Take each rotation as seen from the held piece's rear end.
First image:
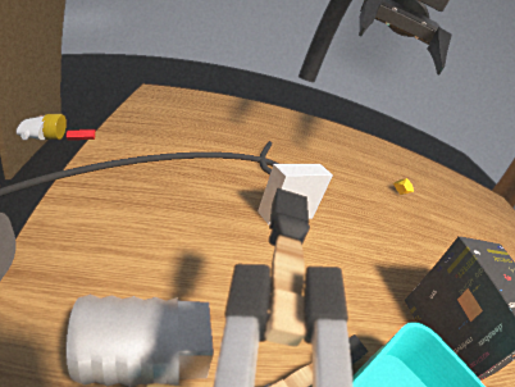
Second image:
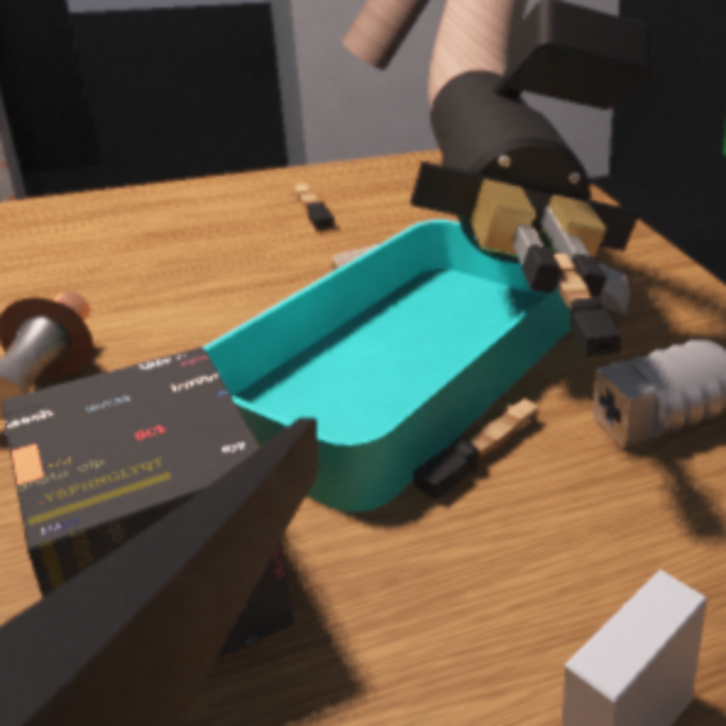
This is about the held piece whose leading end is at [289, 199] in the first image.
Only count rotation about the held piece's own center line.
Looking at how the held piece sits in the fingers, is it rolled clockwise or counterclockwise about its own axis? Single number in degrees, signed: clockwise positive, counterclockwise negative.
17

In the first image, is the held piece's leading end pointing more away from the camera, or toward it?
Away

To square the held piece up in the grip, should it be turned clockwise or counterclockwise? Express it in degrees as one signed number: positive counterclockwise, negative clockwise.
17
